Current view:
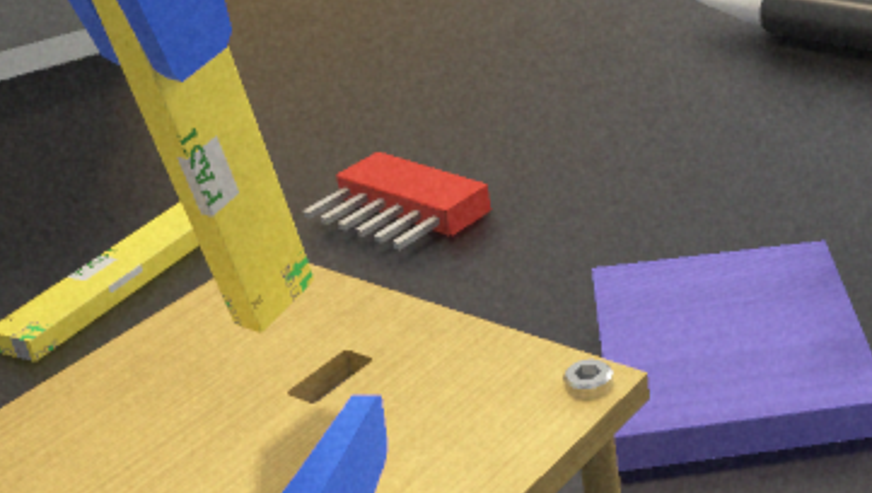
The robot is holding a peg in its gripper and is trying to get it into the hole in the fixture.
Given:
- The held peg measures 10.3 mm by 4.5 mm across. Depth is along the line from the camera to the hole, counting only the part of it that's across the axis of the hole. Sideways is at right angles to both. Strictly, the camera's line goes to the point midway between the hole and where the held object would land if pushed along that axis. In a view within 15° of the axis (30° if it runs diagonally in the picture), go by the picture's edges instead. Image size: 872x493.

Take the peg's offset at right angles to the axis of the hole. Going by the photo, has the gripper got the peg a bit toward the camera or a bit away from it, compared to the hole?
A bit toward the camera, 3.4 mm.
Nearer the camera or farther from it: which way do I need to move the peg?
Farther from it.
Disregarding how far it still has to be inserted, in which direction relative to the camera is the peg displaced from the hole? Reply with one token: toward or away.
toward
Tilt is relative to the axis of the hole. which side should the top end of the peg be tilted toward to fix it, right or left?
right
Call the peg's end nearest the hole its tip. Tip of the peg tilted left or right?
Right
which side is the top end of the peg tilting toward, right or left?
left
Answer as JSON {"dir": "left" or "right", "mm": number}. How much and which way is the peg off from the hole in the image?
{"dir": "left", "mm": 4.3}
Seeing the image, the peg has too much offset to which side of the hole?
The left
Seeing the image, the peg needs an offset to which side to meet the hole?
The right
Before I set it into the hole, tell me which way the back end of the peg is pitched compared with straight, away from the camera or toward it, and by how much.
Toward the camera by 9.8°
